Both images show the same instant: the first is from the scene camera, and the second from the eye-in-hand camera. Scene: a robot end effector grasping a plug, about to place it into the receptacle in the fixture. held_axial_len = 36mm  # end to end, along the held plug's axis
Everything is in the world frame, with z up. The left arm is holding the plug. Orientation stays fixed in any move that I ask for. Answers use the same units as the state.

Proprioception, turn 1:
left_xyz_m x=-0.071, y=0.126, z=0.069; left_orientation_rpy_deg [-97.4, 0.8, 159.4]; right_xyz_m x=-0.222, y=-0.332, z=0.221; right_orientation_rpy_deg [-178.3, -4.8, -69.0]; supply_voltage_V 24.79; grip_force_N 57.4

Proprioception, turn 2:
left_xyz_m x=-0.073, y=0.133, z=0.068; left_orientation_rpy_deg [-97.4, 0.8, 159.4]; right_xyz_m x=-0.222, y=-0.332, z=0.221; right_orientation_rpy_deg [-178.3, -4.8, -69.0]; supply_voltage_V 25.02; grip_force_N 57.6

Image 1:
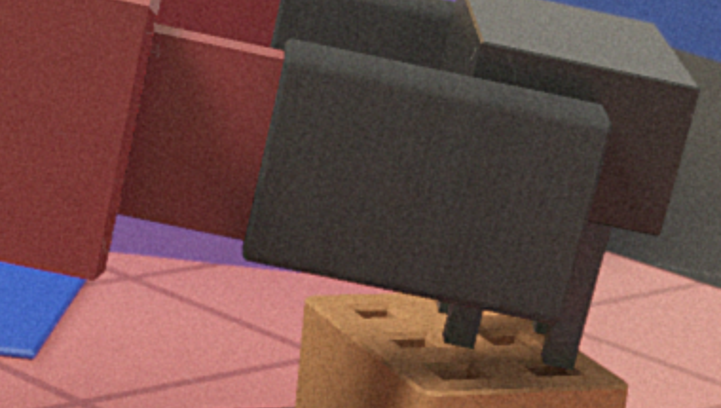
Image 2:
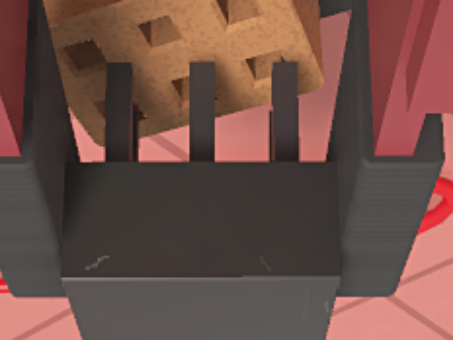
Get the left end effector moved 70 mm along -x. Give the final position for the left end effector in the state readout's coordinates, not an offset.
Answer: x=-0.143, y=0.133, z=0.068

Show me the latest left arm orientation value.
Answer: [-97.4, 0.8, 159.4]

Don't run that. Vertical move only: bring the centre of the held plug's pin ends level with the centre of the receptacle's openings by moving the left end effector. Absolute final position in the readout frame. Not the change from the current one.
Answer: x=-0.073, y=0.133, z=0.067
